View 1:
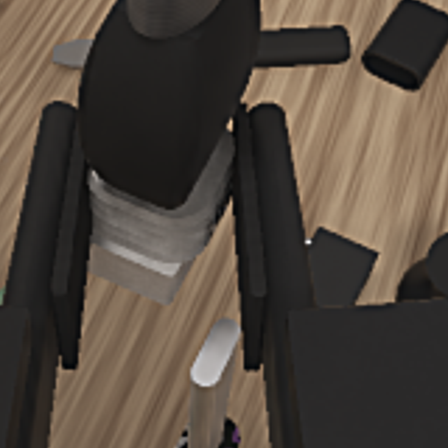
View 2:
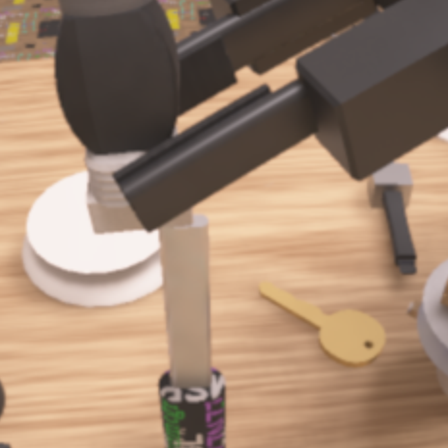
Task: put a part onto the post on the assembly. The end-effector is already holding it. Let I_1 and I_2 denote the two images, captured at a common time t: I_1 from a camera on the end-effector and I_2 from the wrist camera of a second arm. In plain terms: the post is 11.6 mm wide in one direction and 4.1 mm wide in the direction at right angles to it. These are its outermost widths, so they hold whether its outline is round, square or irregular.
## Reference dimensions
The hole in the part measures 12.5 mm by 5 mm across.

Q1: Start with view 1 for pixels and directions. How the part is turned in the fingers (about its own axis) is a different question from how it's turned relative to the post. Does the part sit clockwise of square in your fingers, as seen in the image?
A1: Yes
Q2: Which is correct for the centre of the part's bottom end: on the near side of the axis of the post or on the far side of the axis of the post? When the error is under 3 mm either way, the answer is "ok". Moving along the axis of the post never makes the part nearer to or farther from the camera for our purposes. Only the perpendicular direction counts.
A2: far side
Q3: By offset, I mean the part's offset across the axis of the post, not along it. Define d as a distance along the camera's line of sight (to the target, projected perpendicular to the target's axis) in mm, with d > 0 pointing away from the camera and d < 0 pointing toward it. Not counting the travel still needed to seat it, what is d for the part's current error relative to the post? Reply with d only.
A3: 11.7
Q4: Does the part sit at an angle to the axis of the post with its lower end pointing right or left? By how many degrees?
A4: left, 3.2 degrees
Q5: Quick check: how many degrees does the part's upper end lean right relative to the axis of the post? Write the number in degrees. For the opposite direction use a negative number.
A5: 3.2
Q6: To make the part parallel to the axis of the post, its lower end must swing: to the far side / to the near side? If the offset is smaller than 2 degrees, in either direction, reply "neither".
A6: far side
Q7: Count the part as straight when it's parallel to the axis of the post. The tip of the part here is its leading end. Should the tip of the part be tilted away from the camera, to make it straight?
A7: Yes
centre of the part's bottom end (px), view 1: [157, 232]
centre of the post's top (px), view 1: [216, 351]
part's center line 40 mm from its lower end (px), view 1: [175, 36]
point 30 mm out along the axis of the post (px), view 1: [225, 265]
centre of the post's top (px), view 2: [182, 221]
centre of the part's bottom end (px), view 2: [143, 210]
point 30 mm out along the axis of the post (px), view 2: [177, 115]
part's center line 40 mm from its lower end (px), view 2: [112, 40]
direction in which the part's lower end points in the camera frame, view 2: [0.06, 0.64, 0.76]
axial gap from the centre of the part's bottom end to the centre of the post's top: 15.7 mm
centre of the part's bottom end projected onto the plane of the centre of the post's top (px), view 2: [148, 262]
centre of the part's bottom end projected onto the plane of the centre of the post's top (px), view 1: [159, 279]
